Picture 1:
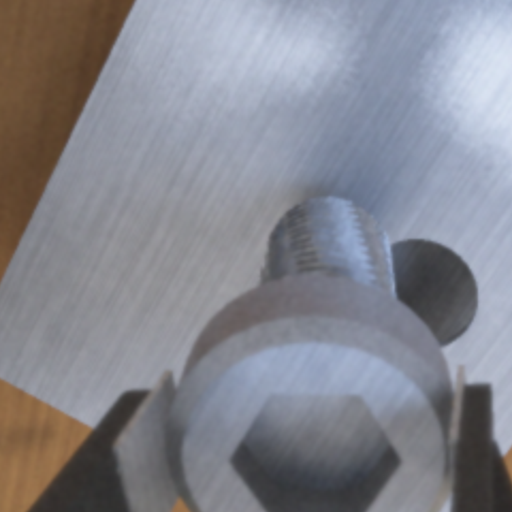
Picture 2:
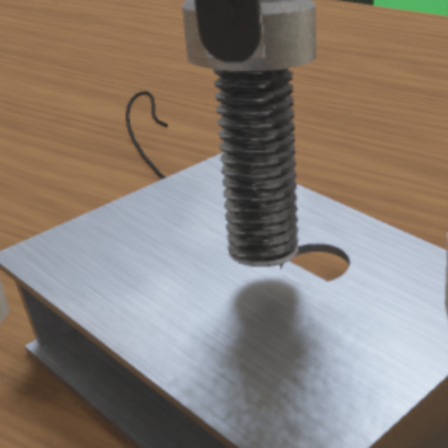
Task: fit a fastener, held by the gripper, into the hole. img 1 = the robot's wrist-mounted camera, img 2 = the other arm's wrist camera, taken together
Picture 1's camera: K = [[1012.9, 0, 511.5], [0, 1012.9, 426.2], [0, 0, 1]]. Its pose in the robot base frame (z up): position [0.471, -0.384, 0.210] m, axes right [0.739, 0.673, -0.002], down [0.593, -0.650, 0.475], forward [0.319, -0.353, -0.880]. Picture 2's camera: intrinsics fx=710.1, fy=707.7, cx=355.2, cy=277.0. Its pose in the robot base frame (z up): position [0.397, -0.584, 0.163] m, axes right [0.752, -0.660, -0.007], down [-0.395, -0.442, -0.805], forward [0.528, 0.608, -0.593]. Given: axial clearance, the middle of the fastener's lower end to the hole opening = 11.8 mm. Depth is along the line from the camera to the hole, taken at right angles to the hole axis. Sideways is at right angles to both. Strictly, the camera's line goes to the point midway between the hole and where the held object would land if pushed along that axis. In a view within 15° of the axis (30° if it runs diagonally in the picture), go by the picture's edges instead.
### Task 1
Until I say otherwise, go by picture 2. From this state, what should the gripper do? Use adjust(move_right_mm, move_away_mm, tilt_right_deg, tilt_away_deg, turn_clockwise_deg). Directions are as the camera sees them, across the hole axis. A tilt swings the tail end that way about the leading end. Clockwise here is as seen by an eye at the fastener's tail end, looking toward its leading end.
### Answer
adjust(14.5, 10.0, -2, -8, 0)
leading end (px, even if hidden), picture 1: [329, 254]
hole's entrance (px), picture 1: [418, 296]
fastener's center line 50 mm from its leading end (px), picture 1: [321, 389]
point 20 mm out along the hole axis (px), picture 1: [408, 341]
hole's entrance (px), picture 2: [314, 262]
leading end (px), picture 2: [263, 252]
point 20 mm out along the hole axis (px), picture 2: [312, 205]
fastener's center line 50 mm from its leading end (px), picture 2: [253, 69]
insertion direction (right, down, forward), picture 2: [0.01, 0.81, 0.59]
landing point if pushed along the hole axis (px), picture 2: [267, 286]
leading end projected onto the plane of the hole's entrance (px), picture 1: [340, 231]
